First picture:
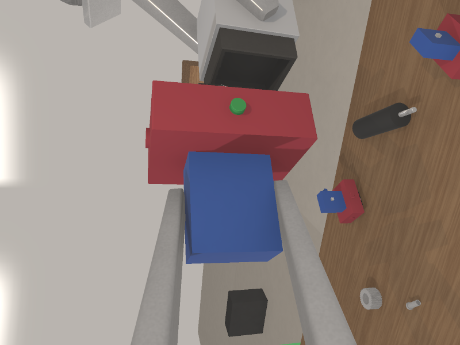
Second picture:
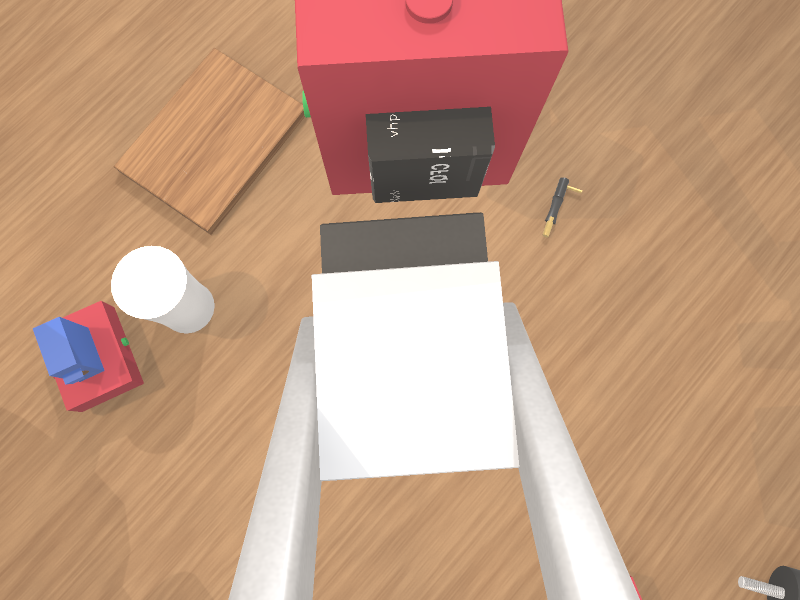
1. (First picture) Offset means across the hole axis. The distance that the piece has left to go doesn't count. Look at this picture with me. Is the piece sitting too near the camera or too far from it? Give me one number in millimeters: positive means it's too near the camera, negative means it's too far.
-1.8 mm
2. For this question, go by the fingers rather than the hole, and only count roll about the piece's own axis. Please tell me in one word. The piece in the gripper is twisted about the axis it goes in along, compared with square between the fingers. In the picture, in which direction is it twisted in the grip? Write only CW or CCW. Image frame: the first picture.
CW
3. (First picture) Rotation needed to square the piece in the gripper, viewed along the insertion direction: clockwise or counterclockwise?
Counterclockwise
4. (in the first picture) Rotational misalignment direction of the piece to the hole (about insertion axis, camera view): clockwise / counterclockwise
counterclockwise
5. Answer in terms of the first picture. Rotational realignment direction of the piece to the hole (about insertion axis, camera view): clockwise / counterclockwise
clockwise
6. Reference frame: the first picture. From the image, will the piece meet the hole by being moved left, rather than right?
No
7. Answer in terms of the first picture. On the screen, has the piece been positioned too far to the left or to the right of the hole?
It has been positioned too far to the left.
